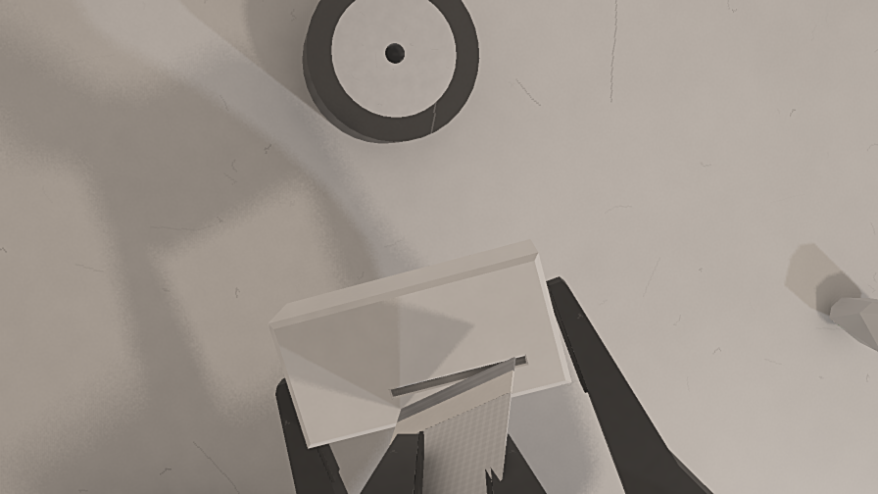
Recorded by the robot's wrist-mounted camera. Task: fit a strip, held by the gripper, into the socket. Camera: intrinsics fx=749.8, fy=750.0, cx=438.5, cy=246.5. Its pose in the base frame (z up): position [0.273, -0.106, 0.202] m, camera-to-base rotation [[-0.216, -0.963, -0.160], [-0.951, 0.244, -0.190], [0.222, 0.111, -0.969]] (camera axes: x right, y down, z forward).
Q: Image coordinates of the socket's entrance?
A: (458, 377)

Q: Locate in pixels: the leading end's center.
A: (456, 384)

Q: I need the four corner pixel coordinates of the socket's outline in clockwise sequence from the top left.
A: (390, 390), (524, 356), (526, 363), (392, 397)

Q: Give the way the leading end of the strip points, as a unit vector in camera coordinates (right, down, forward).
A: [0.15, -0.43, 0.89]

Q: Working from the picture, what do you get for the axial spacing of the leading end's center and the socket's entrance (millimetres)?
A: 3.2

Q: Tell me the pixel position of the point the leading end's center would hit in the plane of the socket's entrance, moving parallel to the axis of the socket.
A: (456, 378)

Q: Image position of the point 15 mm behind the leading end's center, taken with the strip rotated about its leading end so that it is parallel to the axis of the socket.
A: (456, 417)

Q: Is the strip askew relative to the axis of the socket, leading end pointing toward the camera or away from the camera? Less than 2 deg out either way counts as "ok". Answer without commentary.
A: toward

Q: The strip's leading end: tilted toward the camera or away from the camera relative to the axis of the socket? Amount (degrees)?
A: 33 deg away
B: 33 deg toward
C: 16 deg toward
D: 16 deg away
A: C

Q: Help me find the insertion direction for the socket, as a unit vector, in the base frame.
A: [0.00, -0.25, -0.97]

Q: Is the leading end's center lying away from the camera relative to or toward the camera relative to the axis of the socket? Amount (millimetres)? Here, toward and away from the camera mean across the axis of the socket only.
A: 0.2 mm away

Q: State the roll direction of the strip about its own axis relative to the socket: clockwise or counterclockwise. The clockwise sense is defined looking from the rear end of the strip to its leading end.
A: counterclockwise

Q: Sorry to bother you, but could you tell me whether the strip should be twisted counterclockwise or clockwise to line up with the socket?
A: Clockwise

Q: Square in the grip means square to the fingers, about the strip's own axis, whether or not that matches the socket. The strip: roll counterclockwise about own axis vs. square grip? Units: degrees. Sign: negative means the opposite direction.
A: 33

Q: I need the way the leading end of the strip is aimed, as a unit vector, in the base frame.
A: [0.23, -0.42, -0.88]
